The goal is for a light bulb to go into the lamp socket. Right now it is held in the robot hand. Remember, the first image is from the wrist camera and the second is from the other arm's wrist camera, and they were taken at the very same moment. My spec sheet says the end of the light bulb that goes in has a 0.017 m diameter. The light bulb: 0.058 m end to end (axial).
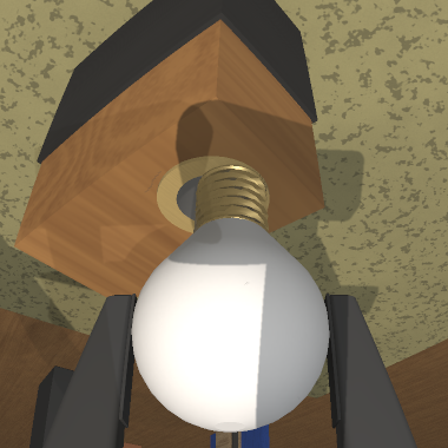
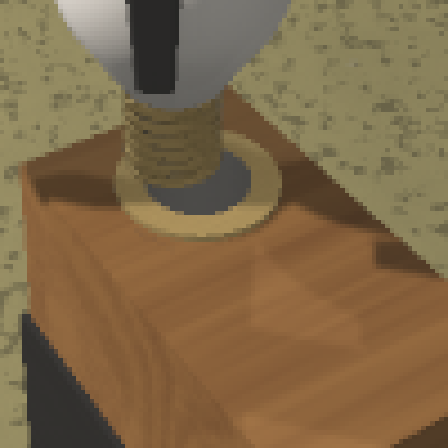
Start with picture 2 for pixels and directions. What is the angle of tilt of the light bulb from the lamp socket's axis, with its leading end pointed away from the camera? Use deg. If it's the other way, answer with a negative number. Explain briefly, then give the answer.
Leading end at [172, 158]
10 mm back along its center line: [172, 111]
If it were straight, that would be at [172, 111]
The difference has a component of 0.1 px further from the camera
At about 3.69 px/mm, that's 0.1 / 3.69 = 0.0 mm
Its back end leans asin(0.0 / 10) = 0° that way
=> 0

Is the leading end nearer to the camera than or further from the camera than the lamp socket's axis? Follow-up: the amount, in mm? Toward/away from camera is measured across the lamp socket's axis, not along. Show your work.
Picture 2: leading end at [172, 158], lamp socket at [197, 178]
Picture 1: leading end at [231, 188], lamp socket at [212, 200]
Let g be the gap along the axis, d the offset away from picture 2's camera, and s the offset to the right in picture 2
s ≈ -4.3 mm
In picture 2 it looks 3.4 mm out along the axis: 0.76 g + 0.65 d + 0.01 s = 3.4
In picture 1 it looks 4.3 mm across the axis (right is positive): 0.99 d + 0.15 s = 4.3
Solving: g = 0.3 mm, d = 5.0 mm
=> Further, 5.0 mm
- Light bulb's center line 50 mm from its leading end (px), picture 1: [230, 384]
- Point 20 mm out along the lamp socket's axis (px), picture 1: [210, 266]
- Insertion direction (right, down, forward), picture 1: [0.00, -0.87, 0.50]
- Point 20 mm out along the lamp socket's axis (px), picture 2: [200, 82]
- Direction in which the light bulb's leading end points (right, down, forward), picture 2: [0.01, 0.84, 0.54]
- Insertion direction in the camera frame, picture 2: [0.01, 0.84, 0.55]
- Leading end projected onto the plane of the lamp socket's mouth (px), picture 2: [172, 159]
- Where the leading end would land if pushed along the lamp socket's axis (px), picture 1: [231, 187]
